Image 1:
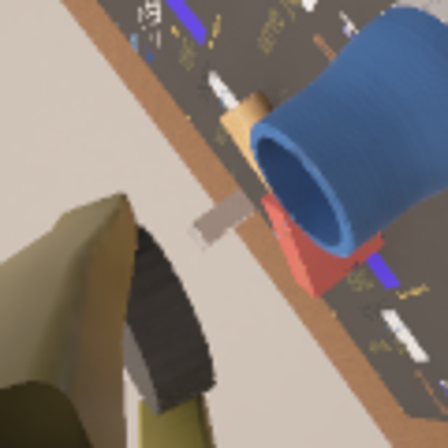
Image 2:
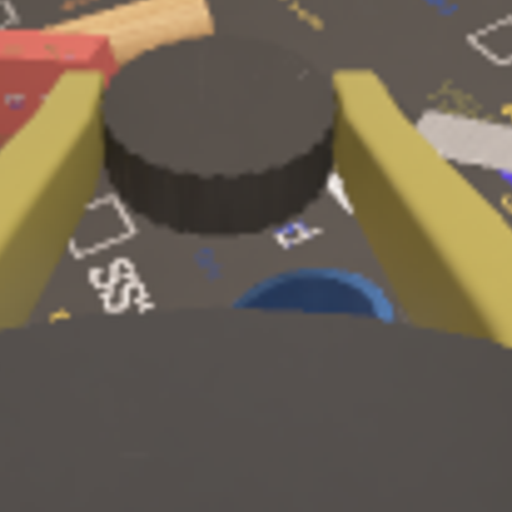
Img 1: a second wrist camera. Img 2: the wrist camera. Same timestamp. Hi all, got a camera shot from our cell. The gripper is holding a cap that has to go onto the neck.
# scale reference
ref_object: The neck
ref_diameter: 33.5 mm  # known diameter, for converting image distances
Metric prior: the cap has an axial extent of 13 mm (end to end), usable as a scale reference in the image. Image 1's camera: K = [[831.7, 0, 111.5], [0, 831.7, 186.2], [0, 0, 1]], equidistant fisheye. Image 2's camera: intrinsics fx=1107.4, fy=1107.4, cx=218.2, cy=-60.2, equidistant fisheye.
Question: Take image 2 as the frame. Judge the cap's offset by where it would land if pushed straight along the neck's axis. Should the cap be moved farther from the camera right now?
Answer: No
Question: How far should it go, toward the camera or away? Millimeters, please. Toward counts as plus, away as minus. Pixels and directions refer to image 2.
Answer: +14.4 mm
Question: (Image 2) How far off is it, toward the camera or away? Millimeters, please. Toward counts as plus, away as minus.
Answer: -14.4 mm
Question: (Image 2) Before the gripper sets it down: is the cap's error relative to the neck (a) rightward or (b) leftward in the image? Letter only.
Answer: b
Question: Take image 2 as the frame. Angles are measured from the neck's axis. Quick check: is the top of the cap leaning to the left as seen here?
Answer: No.
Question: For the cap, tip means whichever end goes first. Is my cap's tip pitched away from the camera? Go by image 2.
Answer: Yes.
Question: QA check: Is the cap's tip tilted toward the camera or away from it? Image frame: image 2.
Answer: The tip is tilted 2° away from the camera.
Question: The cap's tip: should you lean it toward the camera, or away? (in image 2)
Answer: toward
